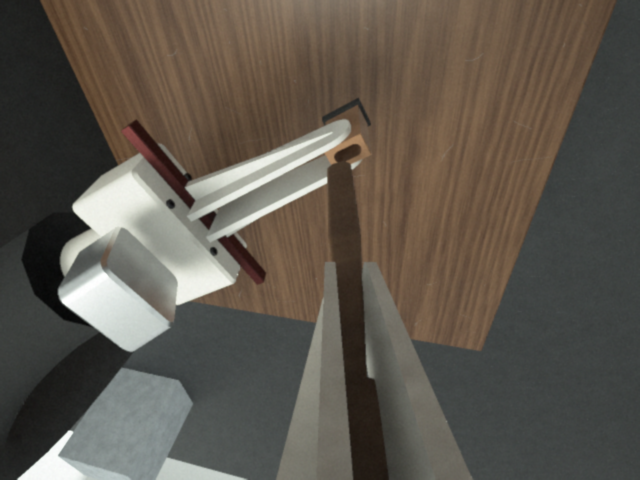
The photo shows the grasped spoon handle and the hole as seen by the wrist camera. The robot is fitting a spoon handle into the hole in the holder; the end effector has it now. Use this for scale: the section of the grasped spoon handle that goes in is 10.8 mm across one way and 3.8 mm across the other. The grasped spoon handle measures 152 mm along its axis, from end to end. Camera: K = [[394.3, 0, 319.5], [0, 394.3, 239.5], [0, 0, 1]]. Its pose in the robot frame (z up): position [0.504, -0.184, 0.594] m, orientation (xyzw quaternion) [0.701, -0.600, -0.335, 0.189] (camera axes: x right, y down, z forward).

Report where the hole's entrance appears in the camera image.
(347, 153)
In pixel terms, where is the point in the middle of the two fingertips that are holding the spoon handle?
(348, 288)
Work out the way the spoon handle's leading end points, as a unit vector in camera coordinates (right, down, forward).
[0.01, -0.56, 0.83]
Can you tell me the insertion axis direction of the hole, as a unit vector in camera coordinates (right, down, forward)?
[0.04, -0.61, 0.79]
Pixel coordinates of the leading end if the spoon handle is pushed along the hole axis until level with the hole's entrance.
(338, 160)
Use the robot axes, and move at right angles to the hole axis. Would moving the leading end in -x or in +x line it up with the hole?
+x
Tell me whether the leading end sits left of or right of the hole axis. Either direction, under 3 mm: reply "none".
Left
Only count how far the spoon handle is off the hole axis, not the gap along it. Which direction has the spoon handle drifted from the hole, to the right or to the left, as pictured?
It has drifted to the left.
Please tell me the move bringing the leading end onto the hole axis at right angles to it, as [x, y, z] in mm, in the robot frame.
[3.5, -3.5, -1.1]
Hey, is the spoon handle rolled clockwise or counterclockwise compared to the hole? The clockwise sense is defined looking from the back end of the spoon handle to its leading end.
Clockwise
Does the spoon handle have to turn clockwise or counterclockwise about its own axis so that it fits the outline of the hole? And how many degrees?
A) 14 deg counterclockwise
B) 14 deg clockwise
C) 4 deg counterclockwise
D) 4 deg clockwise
A
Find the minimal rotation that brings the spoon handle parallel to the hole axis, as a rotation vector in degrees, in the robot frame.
[-2, -3, -1]
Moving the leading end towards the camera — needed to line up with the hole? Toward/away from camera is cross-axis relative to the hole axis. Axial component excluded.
Yes
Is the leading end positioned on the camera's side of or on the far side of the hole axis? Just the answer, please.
Far side
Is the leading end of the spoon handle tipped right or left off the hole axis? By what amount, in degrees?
Left, 2 deg
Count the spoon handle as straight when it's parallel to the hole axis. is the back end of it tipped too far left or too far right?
right
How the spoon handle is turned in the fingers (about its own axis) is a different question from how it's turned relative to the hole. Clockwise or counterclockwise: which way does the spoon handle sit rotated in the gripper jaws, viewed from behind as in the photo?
Counterclockwise
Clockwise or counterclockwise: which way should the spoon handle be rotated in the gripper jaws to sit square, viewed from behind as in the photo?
Clockwise
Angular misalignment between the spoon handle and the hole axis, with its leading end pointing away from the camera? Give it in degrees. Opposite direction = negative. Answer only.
+3
